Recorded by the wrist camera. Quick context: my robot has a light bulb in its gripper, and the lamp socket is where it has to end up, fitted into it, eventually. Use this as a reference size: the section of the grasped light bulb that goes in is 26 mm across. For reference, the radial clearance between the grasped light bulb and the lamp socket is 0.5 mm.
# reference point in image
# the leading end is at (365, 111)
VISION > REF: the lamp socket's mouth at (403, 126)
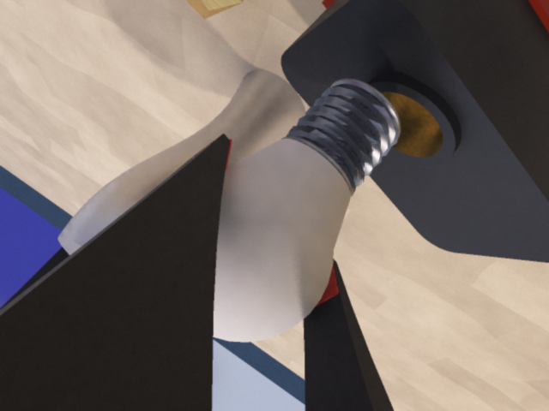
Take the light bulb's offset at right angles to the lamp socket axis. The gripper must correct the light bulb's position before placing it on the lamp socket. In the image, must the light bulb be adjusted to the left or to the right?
To the right
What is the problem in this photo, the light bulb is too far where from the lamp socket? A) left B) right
A
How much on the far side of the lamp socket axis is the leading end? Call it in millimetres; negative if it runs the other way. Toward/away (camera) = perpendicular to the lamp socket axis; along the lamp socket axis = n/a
-8
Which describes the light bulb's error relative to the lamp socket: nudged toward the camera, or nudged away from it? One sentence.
It's nudged toward the camera.
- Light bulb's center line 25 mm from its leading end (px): (314, 170)
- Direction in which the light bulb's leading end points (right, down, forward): [0.63, -0.72, 0.28]
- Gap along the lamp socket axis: 10 mm
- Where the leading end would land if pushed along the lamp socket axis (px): (383, 90)
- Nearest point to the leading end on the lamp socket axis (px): (386, 146)
